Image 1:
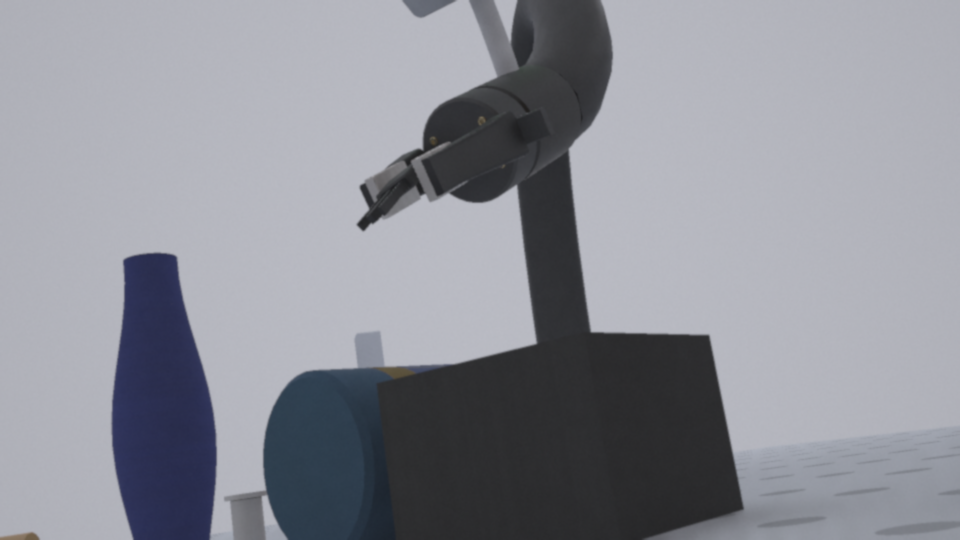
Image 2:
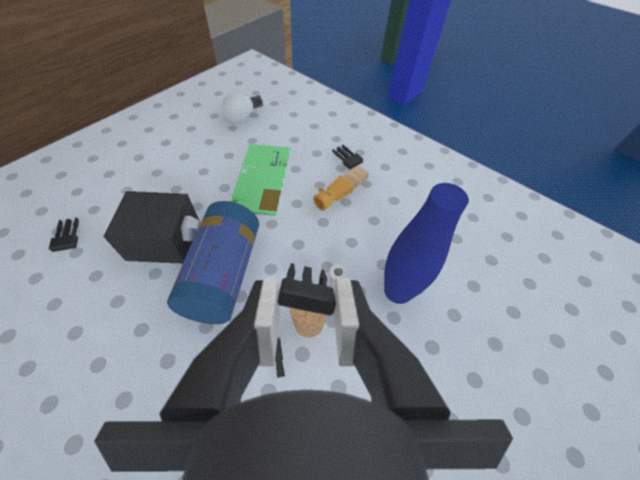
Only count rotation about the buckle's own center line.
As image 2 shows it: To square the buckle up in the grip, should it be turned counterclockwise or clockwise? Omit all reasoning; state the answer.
Counterclockwise

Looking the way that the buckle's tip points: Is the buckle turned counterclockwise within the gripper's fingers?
No

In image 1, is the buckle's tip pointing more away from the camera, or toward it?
Toward
